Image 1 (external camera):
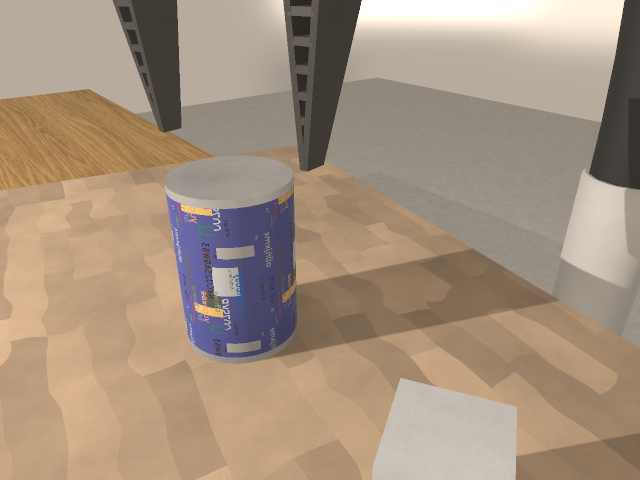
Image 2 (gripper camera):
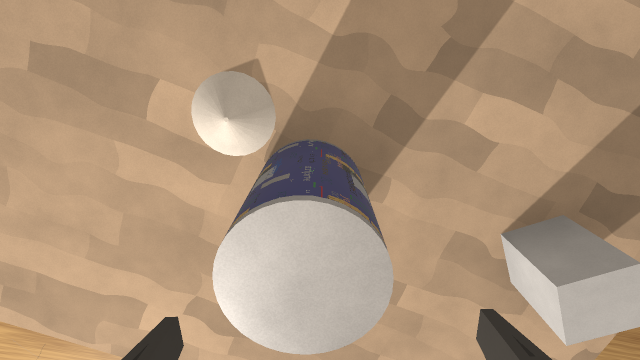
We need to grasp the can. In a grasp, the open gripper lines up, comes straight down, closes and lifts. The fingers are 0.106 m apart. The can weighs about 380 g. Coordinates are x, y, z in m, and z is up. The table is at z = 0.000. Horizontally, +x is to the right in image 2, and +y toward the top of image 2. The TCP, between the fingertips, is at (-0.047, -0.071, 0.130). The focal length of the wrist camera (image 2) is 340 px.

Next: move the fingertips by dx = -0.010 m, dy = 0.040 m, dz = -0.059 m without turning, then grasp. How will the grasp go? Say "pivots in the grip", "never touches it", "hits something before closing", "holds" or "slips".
slips

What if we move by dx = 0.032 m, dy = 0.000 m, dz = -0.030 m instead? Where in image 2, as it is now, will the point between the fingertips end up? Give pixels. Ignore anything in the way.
(398, 278)
